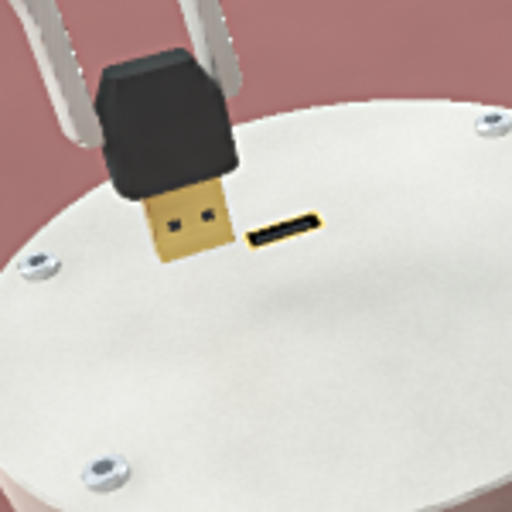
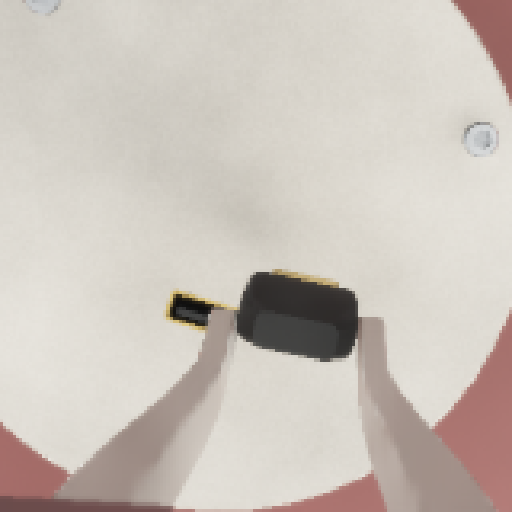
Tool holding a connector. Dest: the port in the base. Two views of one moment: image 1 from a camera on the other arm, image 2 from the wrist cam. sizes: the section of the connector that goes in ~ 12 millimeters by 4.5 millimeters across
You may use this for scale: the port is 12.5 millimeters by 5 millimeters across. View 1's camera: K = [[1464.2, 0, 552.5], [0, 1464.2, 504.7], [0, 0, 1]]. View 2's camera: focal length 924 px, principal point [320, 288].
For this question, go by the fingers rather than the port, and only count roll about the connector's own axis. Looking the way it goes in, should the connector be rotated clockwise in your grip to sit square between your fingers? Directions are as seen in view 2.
No
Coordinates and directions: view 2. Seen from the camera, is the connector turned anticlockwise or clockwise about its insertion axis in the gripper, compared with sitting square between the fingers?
Clockwise
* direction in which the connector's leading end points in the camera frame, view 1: [0.08, 0.78, 0.63]
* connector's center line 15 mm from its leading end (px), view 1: [172, 159]
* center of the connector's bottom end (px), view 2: [303, 286]
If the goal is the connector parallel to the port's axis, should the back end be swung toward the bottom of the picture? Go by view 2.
no
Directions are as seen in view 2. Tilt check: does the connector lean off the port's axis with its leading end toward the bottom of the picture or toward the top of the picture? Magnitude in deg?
3° up
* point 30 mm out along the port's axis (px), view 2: [189, 356]
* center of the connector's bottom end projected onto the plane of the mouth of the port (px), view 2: [302, 276]
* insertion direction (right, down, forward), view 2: [-0.05, -0.19, 0.98]
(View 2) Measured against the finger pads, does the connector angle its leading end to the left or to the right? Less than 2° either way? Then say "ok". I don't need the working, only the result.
ok
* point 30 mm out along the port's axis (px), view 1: [240, 66]
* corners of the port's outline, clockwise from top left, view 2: [174, 292], [238, 311], [230, 336], [167, 317]
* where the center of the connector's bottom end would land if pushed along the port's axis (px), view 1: [211, 297]
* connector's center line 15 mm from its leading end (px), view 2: [299, 309]
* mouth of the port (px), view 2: [202, 314]
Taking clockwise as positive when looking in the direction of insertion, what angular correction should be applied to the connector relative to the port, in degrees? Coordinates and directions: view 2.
6°
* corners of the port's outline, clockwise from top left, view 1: [244, 234], [314, 212], [323, 226], [252, 248]
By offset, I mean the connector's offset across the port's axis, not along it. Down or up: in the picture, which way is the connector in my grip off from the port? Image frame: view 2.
up
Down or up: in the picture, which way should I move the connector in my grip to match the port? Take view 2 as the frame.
down
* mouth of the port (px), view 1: [283, 230]
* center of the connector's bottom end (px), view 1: [195, 247]
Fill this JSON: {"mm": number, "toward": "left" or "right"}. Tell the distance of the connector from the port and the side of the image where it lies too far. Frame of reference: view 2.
{"mm": 19, "toward": "right"}
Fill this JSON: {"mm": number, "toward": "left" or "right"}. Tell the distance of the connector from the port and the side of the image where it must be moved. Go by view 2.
{"mm": 19, "toward": "left"}
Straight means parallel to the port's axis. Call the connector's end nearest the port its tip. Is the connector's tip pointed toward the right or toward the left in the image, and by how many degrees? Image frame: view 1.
Toward the left, 3°
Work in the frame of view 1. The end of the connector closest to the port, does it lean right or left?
It leans left.
